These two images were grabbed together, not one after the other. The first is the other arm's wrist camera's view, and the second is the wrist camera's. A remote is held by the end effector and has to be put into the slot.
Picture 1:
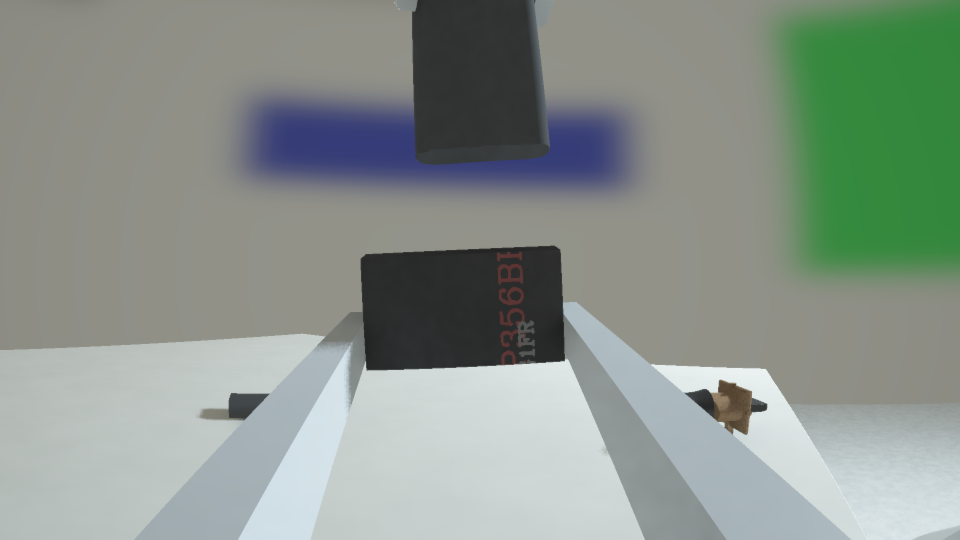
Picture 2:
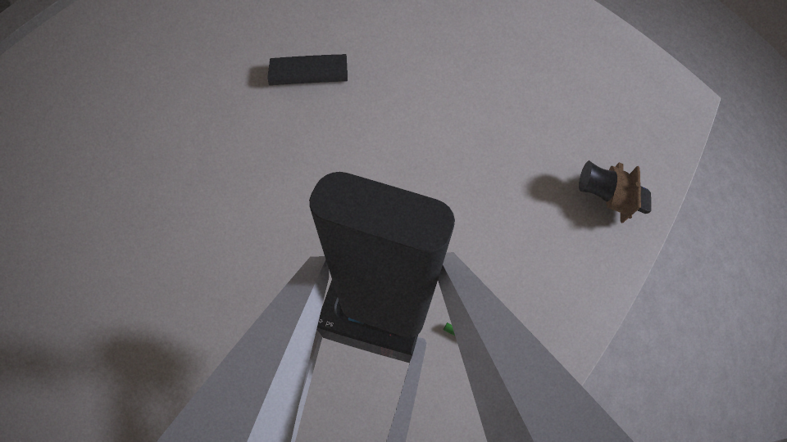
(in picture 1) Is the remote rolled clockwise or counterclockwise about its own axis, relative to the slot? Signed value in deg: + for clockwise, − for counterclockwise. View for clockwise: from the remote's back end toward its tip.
4
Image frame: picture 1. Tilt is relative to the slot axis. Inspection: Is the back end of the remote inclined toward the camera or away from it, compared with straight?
The back end is inclined 2° away from the camera.
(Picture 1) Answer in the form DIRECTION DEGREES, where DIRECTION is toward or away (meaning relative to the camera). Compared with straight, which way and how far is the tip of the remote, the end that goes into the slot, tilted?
toward 2
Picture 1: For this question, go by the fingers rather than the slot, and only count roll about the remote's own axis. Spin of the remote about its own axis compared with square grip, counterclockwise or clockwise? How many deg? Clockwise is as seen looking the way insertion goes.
clockwise, 22°
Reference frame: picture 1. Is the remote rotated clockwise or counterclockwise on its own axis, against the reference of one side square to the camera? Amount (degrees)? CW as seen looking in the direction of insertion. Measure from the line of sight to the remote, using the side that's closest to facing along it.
0°
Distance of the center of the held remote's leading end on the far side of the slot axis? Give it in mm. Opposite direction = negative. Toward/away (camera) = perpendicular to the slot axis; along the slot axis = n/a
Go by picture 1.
-6
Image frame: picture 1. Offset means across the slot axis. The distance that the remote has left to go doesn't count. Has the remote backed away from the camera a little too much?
No
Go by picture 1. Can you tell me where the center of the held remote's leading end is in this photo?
[482, 154]
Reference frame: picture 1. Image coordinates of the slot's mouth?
[464, 252]
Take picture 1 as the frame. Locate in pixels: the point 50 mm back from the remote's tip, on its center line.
[473, 15]
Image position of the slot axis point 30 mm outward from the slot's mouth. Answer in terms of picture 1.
[460, 157]
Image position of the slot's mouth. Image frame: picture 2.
[374, 312]
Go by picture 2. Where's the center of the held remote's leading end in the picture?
[383, 311]
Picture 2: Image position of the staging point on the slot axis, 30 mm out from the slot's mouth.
[372, 296]
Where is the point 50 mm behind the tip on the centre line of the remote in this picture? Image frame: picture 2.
[382, 272]
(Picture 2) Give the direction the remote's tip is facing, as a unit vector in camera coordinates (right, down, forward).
[-0.01, 0.49, 0.87]
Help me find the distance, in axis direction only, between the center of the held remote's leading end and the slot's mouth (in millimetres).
29 mm
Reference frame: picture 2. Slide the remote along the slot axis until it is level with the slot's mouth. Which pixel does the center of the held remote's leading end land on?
[383, 325]
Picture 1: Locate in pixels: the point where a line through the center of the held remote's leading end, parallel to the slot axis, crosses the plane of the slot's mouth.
[487, 250]
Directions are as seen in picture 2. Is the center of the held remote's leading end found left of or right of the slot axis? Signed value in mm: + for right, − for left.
5
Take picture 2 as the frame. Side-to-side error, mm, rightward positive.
5 mm
